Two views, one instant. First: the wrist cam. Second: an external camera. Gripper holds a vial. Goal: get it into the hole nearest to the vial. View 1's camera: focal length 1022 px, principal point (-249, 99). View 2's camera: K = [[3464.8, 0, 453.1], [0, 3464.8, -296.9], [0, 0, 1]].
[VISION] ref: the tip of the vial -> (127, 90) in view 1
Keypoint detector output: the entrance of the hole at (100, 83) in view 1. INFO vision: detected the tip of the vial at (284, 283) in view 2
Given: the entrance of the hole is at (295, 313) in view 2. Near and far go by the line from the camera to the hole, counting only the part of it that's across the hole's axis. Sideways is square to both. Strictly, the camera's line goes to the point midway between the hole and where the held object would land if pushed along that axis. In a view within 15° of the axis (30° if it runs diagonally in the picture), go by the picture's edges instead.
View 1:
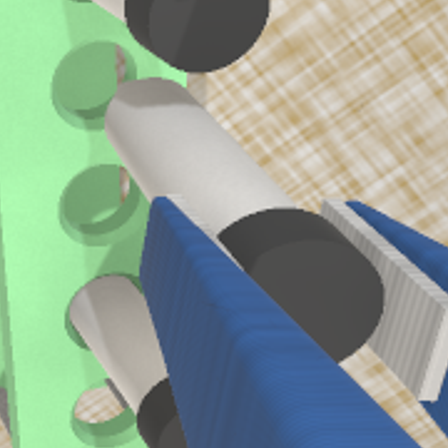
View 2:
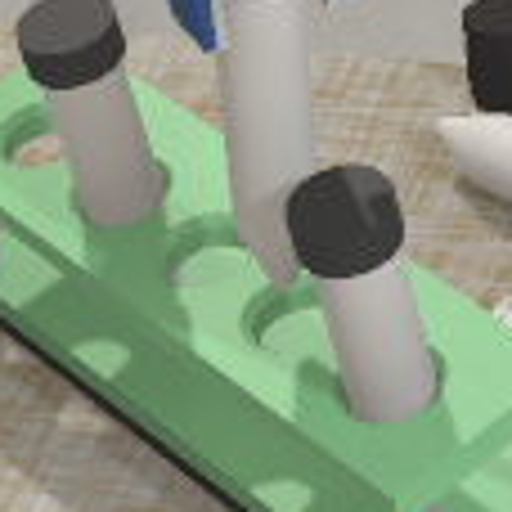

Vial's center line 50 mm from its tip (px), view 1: (213, 198)
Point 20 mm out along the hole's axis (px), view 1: (142, 118)
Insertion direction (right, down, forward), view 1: [-0.10, -0.36, 0.93]
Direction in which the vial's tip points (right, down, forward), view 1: [0.06, -0.36, 0.93]
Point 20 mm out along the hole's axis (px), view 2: (272, 239)
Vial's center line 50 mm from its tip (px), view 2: (263, 72)
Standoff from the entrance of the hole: 10 mm
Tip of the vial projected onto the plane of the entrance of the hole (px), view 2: (296, 321)
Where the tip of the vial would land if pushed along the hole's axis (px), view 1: (106, 73)

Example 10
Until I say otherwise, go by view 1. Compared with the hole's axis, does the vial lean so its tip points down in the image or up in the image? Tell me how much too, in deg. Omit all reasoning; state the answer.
Up, 5.6°

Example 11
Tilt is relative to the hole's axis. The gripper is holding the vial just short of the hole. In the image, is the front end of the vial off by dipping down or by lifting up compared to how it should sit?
up

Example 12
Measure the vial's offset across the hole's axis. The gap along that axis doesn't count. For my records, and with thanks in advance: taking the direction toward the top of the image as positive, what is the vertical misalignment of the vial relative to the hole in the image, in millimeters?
+2 mm

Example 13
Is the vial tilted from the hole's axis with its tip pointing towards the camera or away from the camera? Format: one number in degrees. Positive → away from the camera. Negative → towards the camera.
7.6

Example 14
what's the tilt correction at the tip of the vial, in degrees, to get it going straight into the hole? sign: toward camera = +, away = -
+7.6°
